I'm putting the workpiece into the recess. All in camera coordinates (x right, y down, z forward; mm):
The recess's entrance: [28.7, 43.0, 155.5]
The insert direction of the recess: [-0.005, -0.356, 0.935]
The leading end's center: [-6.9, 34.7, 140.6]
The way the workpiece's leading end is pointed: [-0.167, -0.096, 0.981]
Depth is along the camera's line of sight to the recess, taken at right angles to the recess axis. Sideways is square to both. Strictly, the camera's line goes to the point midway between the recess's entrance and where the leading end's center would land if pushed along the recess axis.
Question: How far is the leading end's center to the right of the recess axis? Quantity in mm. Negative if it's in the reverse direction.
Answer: -33.7

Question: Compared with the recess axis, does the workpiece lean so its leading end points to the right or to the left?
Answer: Left

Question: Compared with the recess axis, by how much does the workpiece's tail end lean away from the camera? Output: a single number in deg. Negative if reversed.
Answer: -14

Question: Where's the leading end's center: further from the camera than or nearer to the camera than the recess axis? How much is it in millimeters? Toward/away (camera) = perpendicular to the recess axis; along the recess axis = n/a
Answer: 17.6 mm nearer
